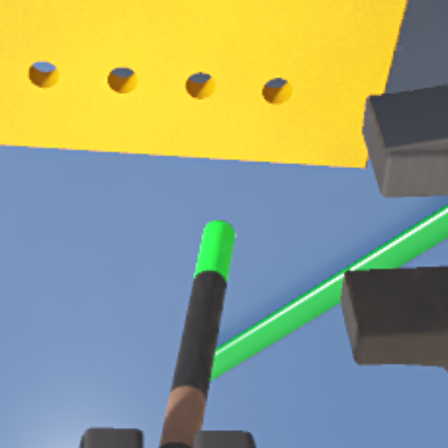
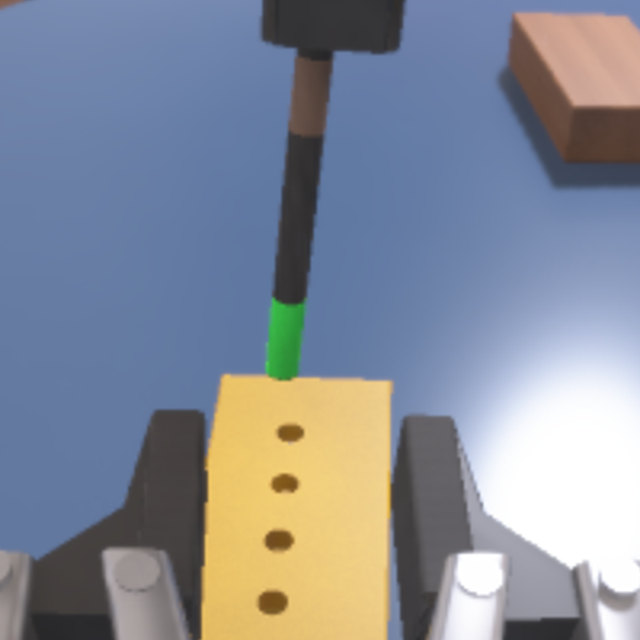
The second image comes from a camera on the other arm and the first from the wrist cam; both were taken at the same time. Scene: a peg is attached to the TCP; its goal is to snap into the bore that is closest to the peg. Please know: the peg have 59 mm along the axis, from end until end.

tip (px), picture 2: (282, 371)
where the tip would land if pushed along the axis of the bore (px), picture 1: (210, 77)
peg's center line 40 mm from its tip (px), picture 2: (311, 85)
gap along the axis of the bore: 37 mm
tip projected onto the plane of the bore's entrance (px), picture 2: (288, 547)
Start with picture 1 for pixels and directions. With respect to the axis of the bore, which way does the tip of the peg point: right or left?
right
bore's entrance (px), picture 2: (278, 540)
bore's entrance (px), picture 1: (200, 85)
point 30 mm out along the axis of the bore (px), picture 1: (206, 207)
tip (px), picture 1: (219, 233)
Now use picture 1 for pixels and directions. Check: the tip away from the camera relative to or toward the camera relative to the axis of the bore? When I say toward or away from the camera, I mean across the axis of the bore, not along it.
toward
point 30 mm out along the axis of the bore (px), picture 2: (272, 404)
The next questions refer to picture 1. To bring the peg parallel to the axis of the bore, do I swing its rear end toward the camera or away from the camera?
away
